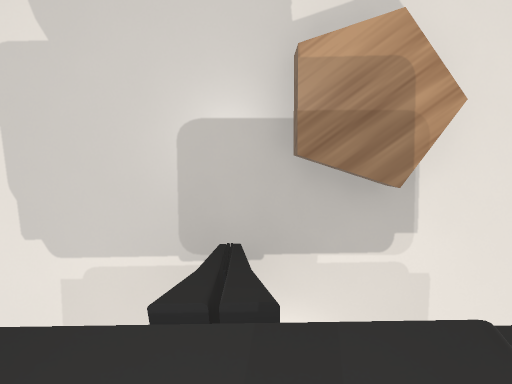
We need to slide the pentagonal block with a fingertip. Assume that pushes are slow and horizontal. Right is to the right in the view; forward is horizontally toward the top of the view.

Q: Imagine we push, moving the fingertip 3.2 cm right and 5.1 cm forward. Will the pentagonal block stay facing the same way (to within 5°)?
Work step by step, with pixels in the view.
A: The push goes from (231, 257) to (334, 94).
In the view, it goes mostly up.
The center of mass is at (367, 102).
The push's line passes left of the center of mass.
Pushing up, left of the center of mass, turns it clockwise.
Answer: No
